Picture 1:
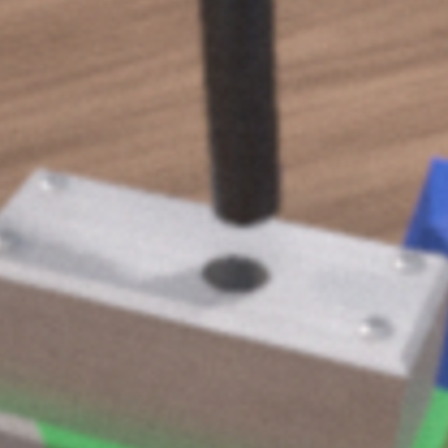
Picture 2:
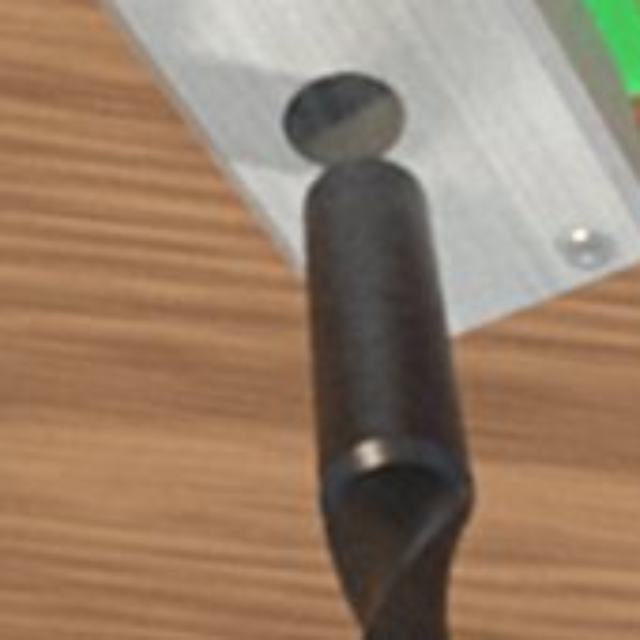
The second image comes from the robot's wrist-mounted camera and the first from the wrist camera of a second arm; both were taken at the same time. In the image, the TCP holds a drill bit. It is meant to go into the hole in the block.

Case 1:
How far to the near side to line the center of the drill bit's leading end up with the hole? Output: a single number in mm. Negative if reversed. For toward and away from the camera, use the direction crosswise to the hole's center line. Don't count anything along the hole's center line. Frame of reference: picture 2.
0.5
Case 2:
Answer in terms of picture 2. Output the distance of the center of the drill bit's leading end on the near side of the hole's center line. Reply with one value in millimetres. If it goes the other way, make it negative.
-0.5
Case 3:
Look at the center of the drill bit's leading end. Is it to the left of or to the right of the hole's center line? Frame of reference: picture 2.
Right
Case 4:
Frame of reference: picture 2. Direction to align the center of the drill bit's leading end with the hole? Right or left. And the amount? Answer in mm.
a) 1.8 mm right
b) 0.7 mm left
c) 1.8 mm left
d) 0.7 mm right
b
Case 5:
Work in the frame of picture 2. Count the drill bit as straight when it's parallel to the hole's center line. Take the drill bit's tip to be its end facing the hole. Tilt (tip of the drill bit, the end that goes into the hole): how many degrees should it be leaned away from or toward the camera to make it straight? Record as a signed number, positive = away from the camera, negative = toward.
-9°
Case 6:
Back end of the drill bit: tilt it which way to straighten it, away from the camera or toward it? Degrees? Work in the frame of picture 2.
Away from the camera, 9°
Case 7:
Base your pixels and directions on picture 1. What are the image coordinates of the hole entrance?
(235, 274)
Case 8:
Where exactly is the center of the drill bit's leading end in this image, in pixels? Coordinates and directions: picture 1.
(247, 215)
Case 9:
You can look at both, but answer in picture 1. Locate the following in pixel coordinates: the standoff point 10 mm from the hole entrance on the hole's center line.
(241, 209)
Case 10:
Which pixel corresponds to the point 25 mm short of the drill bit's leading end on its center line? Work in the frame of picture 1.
(237, 29)
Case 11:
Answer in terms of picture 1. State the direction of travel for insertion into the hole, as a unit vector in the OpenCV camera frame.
[0.03, 0.78, 0.63]
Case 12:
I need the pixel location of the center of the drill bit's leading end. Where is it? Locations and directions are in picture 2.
(364, 204)
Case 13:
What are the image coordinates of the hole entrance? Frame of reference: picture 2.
(344, 121)
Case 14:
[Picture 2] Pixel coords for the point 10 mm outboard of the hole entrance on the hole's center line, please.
(354, 209)
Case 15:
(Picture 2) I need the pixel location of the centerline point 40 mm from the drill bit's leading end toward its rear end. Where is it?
(408, 599)
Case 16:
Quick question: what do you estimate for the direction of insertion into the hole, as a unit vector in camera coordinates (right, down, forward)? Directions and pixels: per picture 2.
[0.00, -0.61, 0.80]
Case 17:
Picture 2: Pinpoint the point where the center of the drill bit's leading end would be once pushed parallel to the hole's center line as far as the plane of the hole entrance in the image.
(354, 125)
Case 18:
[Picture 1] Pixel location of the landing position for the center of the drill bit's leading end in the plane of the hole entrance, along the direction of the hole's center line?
(241, 273)
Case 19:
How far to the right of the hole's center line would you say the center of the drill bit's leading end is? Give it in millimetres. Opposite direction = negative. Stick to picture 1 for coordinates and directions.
0.8
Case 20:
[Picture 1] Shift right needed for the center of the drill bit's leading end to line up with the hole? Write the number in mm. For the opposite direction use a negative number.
-0.8
